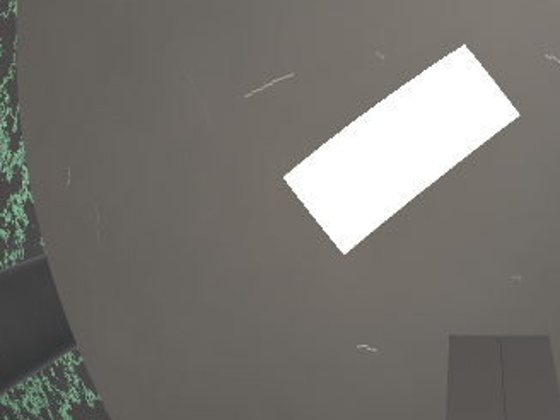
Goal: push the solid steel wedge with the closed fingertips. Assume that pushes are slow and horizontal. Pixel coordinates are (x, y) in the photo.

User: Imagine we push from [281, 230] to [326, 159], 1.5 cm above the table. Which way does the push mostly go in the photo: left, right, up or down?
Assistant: up

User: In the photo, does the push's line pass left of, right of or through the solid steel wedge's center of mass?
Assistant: Left of it

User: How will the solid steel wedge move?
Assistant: It slides, and turns clockwise by about 15° (seen from above).
